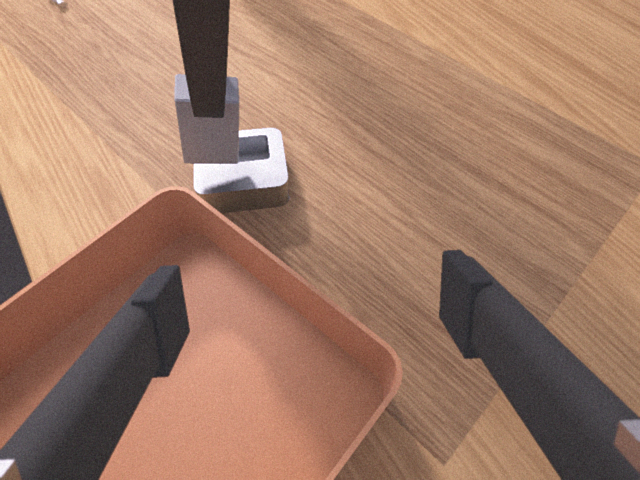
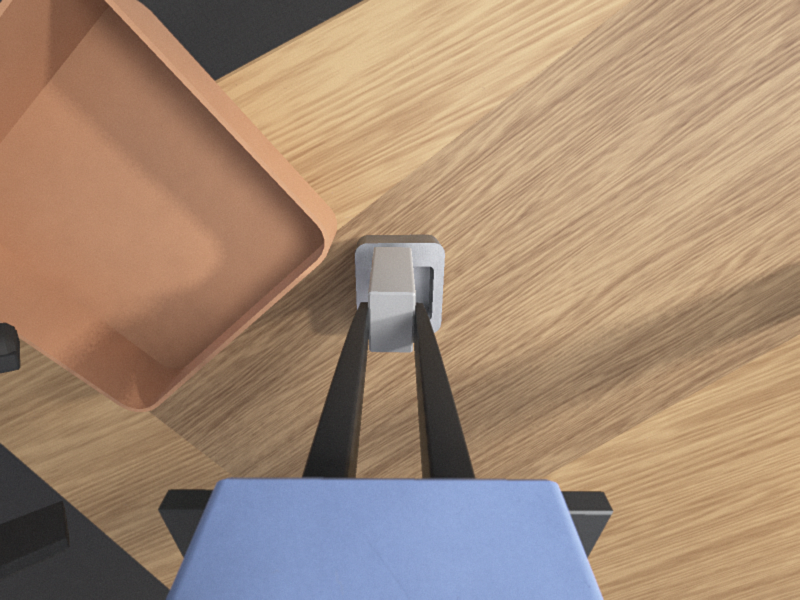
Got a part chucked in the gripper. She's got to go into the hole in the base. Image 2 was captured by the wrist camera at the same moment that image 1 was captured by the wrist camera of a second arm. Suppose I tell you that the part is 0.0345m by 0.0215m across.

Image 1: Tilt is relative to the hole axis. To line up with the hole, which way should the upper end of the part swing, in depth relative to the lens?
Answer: Away from the lens
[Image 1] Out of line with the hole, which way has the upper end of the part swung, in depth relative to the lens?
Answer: Toward the lens
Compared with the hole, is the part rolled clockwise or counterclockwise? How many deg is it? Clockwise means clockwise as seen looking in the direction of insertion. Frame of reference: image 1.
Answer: 1 deg clockwise
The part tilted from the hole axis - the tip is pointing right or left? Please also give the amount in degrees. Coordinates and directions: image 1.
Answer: 8 deg left
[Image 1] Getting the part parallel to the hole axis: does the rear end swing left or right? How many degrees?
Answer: 8 deg left
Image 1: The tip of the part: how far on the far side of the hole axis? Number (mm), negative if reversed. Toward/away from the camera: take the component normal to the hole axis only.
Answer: -12.4
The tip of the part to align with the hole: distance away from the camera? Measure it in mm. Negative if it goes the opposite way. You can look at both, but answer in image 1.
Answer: +12.4
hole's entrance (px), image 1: [242, 149]
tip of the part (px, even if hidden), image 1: [211, 152]
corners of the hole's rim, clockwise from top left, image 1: [215, 139], [267, 134], [270, 159], [216, 164]
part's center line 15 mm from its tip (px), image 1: [210, 135]
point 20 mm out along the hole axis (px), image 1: [238, 127]
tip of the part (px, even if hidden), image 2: [392, 273]
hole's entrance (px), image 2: [414, 294]
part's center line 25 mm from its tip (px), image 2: [391, 295]
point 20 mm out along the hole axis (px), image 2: [417, 306]
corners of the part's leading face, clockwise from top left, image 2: [375, 247], [409, 248], [407, 297], [375, 297]
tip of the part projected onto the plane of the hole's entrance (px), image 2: [391, 266]
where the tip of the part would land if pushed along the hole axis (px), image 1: [215, 167]
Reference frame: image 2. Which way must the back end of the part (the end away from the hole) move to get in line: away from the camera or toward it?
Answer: Toward it
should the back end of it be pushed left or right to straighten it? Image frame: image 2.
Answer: right
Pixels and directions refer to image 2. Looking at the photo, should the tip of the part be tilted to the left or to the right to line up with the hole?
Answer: To the left.
